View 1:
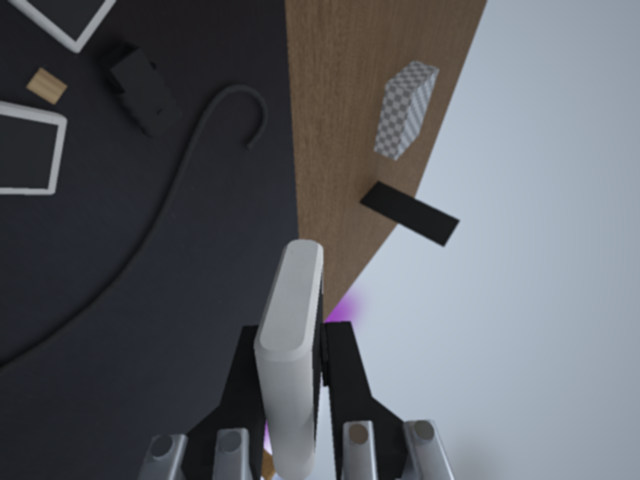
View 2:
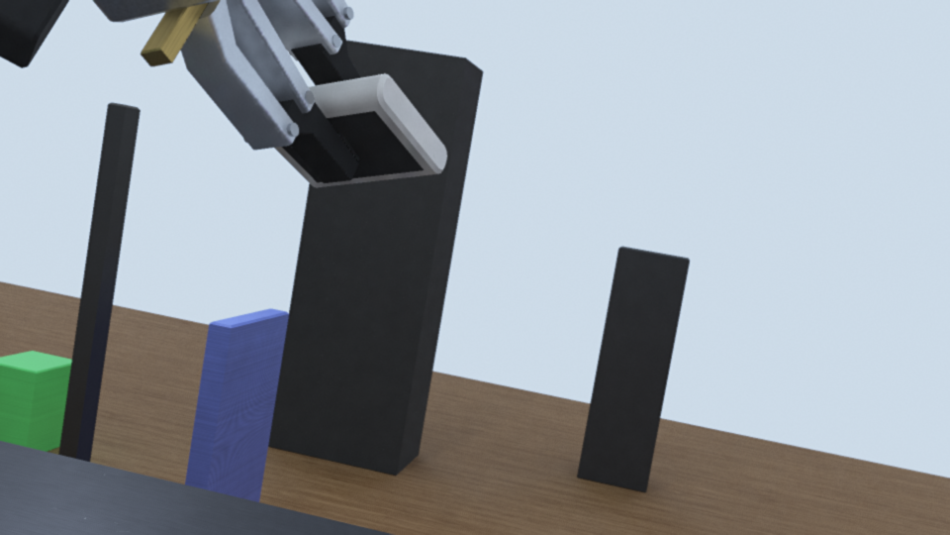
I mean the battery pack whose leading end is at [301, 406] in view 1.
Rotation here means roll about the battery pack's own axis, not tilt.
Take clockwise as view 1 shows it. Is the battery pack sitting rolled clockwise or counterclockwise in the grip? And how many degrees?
8° clockwise
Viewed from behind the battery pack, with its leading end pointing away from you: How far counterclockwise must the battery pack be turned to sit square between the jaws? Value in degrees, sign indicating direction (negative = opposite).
8
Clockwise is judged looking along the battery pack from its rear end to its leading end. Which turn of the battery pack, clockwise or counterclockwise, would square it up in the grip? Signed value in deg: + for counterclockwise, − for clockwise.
8
